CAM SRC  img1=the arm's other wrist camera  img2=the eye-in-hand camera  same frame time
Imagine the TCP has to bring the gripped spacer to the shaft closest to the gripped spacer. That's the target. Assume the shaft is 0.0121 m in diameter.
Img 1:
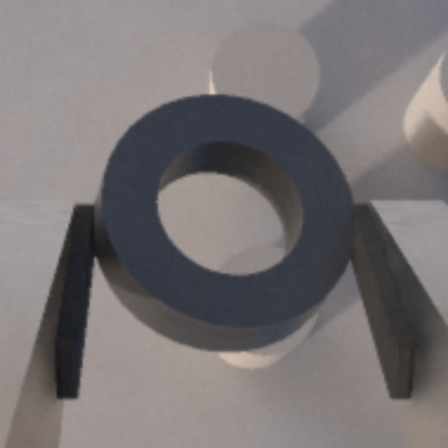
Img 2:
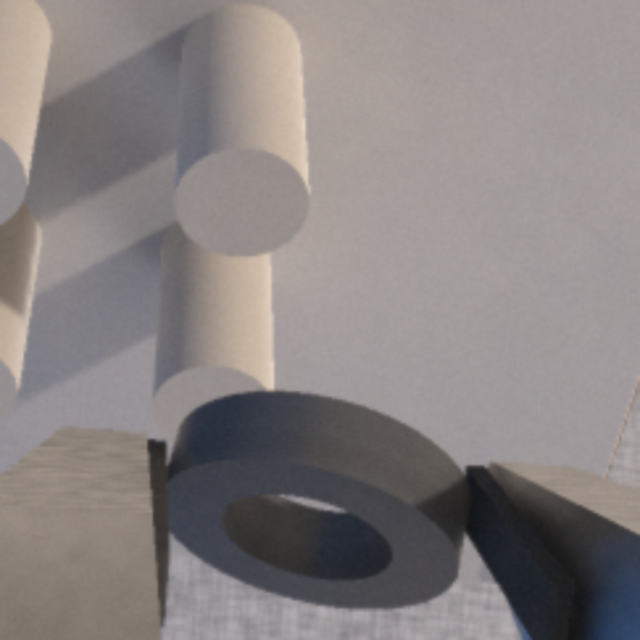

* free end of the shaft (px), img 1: (264,300)
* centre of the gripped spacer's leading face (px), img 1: (215,236)
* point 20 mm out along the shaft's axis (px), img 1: (277,279)
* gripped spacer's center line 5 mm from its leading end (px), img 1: (228,211)
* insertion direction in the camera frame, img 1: [0.00, 0.15, 0.99]
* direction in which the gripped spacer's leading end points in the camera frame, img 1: [-0.19, 0.44, 0.88]
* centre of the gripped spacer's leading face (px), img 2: (321,469)
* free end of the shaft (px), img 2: (241,203)
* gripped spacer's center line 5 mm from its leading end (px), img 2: (307,528)
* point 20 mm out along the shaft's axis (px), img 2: (242,351)
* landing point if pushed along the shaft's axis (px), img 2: (307,233)
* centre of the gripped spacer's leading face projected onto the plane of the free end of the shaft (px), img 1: (207,275)
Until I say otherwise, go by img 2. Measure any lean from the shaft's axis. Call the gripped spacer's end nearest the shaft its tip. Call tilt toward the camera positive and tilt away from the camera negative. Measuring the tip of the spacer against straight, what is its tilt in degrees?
+17°
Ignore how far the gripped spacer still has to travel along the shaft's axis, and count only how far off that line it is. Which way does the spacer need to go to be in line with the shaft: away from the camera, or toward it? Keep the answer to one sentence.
It needs to go toward the camera.
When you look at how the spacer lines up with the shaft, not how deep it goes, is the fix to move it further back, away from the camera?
No
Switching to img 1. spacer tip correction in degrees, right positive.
11
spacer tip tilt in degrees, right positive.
-11
